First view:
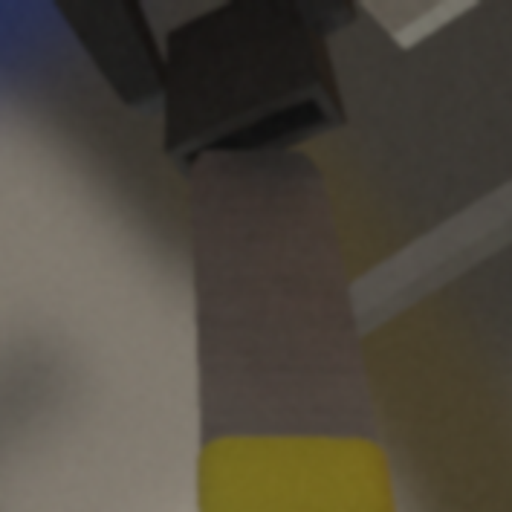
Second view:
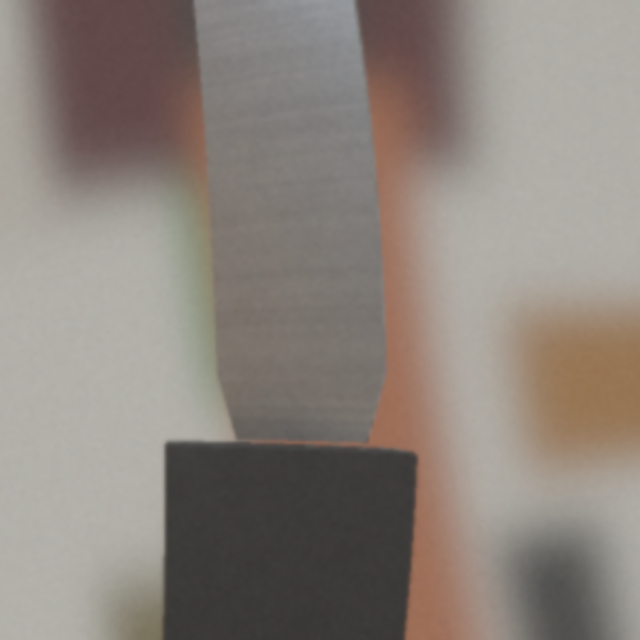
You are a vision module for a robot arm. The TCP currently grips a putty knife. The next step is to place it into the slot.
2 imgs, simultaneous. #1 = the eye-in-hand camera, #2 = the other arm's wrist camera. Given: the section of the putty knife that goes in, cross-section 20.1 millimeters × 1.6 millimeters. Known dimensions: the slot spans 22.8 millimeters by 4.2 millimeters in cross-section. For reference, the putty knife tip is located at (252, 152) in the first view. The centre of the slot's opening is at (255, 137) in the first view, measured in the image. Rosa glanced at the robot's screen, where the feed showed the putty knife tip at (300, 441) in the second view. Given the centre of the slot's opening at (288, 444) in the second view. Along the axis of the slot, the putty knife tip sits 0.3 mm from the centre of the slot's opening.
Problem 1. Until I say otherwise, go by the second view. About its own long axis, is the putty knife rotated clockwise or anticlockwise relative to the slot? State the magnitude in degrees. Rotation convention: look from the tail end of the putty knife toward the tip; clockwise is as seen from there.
Clockwise, 29°
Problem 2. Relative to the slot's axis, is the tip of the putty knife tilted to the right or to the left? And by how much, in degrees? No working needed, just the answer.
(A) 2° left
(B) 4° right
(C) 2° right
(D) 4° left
C
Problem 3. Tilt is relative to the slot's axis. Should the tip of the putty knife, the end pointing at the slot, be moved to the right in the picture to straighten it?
No
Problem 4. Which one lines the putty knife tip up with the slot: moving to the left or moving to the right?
Left
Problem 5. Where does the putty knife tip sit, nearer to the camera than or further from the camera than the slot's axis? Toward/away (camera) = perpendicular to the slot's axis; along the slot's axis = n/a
Further
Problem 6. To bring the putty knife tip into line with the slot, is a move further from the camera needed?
No
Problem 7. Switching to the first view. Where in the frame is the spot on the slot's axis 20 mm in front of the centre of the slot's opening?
(261, 202)
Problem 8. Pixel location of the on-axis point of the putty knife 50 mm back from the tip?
(278, 343)
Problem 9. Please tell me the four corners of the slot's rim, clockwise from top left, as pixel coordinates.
(185, 156), (313, 98), (326, 119), (199, 175)
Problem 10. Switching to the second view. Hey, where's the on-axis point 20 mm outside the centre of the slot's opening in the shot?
(288, 267)
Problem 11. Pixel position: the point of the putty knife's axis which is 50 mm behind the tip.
(276, 36)
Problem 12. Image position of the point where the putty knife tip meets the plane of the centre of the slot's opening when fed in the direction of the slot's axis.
(300, 444)
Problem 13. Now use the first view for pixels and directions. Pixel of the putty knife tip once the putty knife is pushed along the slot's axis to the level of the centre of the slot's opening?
(252, 151)
